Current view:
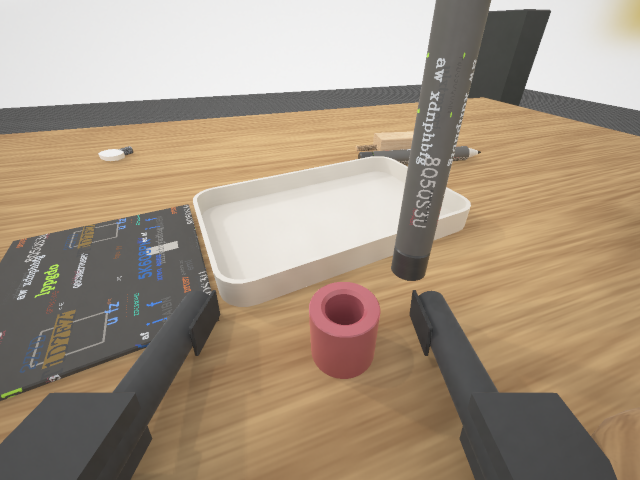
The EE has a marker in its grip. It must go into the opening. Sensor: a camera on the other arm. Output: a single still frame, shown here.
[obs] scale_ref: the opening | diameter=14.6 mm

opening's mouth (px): [344, 306]
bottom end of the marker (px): [407, 272]
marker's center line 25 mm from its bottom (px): [418, 218]
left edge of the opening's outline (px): [325, 302]
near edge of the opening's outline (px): [340, 322]
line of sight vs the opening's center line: 41 deg
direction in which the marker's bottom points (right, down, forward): [-0.04, 0.87, 0.49]

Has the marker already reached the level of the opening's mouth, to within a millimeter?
yes
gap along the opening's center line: 0.7 mm
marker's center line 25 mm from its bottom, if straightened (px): [417, 221]
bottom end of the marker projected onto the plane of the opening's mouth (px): [407, 273]

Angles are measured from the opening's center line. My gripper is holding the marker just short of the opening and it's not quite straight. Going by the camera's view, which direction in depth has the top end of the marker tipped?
Away from the camera

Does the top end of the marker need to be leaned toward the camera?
Yes

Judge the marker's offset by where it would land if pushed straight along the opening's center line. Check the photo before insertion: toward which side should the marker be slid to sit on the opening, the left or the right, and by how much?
The left, 22.3 mm

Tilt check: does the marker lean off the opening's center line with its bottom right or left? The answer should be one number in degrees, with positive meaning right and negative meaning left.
-1

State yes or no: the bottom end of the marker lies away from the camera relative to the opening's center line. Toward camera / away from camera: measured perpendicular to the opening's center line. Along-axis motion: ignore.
yes
